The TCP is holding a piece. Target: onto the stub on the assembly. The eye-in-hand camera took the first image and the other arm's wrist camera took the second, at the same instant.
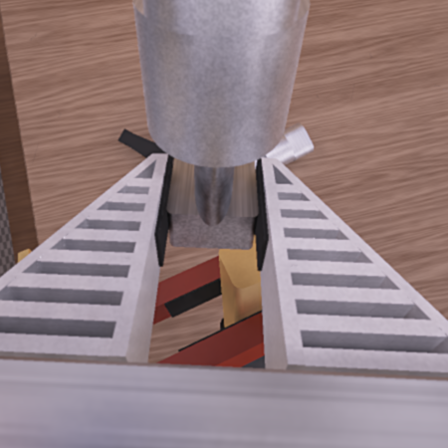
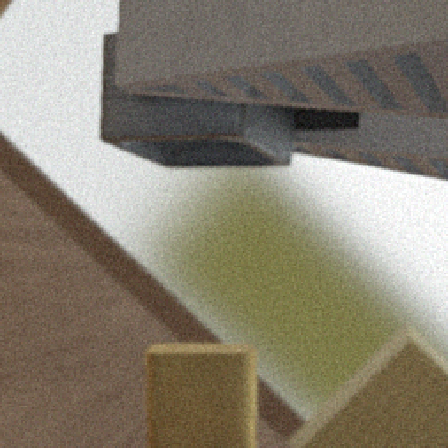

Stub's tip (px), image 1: x=249, y=259
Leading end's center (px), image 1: x=212, y=215
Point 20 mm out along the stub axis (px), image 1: x=250, y=222
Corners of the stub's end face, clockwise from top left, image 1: x=215, y=248, x=261, y=232, x=285, y=272, x=236, y=291
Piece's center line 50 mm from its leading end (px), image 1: x=218, y=51
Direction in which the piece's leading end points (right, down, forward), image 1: [-0.02, 0.73, 0.69]
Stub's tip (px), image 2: x=202, y=348
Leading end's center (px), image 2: x=199, y=154
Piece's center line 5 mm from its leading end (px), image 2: x=201, y=118
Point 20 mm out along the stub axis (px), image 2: x=201, y=223
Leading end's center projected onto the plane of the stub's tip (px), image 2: x=200, y=355
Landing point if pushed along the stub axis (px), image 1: x=217, y=272

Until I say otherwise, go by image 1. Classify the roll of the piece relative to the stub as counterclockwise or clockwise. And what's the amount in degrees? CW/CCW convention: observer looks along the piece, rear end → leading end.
Clockwise, 23°

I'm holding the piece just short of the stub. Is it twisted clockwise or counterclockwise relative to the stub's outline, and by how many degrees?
Clockwise, 23 degrees.

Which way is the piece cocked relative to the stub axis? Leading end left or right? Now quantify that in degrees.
Left, 5°

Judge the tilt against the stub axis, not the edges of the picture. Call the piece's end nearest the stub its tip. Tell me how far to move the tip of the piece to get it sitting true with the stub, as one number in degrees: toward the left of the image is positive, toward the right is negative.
-5°

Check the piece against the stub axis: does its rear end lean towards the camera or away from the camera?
Towards

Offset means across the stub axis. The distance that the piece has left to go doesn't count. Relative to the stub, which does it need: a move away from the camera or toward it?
away

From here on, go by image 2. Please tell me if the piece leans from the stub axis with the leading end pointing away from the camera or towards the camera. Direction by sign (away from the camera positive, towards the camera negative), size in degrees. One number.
-4

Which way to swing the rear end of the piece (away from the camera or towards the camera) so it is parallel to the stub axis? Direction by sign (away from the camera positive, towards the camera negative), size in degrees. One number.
-4
